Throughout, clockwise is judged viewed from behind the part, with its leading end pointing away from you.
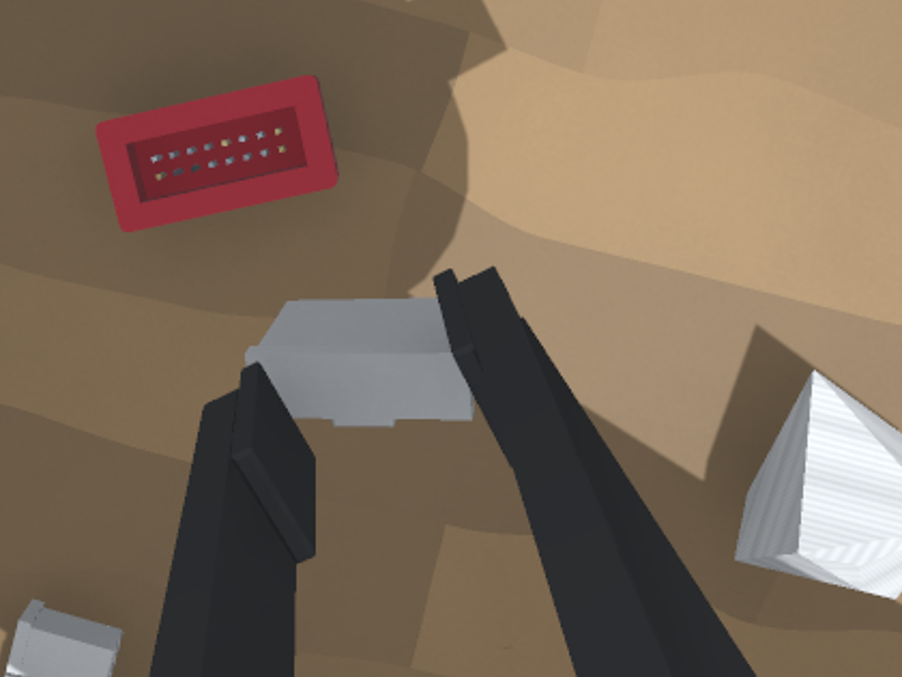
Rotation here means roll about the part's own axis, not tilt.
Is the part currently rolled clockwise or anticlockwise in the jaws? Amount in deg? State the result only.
Clockwise, 20.6°
